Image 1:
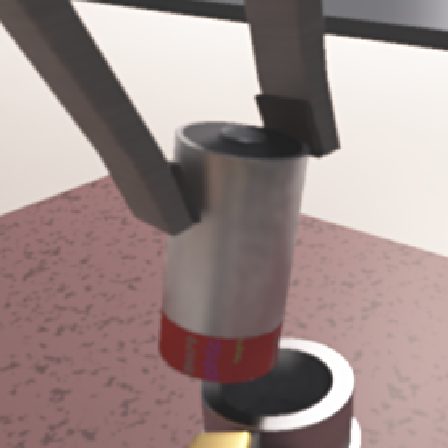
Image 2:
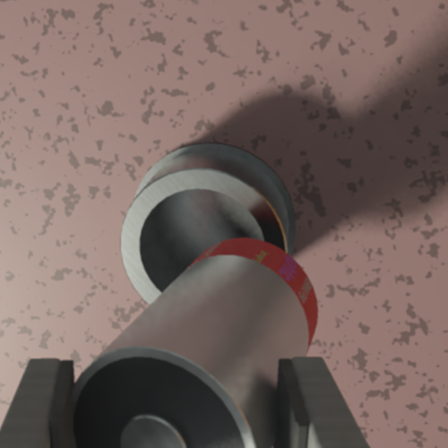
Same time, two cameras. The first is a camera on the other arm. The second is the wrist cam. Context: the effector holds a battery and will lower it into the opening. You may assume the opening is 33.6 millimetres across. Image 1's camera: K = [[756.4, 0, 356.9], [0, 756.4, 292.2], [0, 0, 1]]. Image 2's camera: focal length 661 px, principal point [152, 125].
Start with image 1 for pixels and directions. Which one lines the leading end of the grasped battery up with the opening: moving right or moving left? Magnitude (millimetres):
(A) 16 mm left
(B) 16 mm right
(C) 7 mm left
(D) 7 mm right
B
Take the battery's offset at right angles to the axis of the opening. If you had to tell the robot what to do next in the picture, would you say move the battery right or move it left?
I'd say move it right.
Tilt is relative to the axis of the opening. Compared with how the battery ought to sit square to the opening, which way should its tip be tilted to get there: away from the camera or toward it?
Away from the camera
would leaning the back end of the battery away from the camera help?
no
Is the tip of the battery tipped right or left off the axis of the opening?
Left
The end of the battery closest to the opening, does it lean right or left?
It leans left.
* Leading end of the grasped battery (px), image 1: [219, 351]
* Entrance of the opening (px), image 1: [277, 380]
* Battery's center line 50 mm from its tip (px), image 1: [238, 181]
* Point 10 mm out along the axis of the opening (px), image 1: [276, 351]
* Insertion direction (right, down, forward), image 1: [-0.02, 0.87, 0.50]
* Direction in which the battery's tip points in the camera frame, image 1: [-0.18, 0.89, 0.43]
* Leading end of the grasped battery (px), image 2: [249, 303]
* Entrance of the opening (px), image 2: [201, 250]
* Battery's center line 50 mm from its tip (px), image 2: [179, 410]
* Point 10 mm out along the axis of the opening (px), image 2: [195, 265]
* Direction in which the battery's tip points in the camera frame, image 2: [0.38, -0.13, 0.92]
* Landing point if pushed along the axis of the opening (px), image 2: [252, 283]
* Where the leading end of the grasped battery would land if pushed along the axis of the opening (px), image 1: [222, 384]
